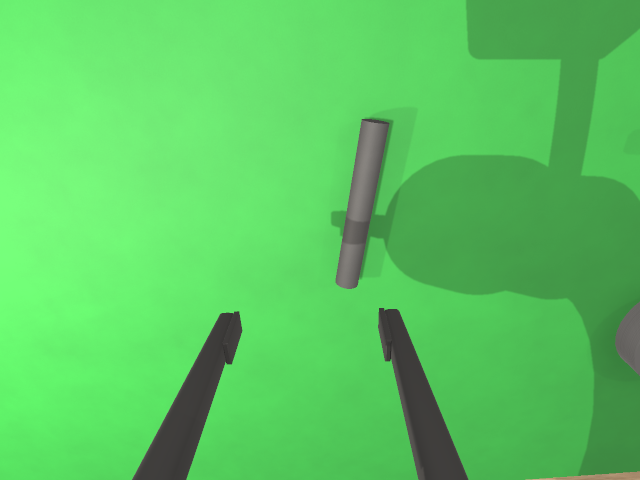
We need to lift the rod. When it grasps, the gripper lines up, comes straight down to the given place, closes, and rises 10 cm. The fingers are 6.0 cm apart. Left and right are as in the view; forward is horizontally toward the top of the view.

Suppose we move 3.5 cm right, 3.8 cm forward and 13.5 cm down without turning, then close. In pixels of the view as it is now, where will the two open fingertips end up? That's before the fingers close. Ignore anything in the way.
(323, 162) and (405, 159)

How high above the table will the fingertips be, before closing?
0.6 cm

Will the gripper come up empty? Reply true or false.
false

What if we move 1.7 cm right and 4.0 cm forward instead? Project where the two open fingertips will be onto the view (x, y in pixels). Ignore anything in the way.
(274, 239) and (429, 234)

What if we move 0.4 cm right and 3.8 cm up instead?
(228, 390) and (403, 387)
